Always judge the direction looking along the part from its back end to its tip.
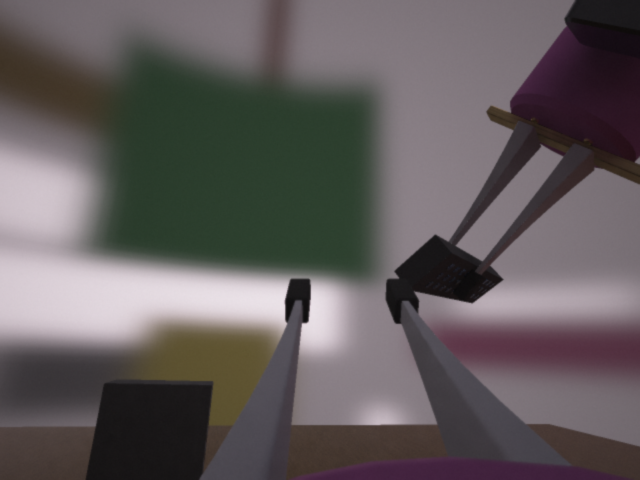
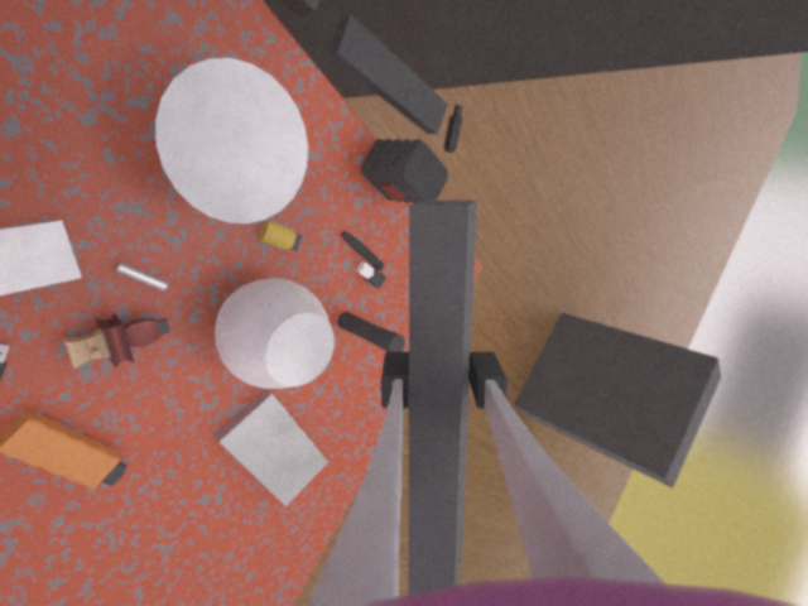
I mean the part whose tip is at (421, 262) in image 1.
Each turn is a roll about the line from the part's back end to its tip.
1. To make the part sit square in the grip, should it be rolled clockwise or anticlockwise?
clockwise
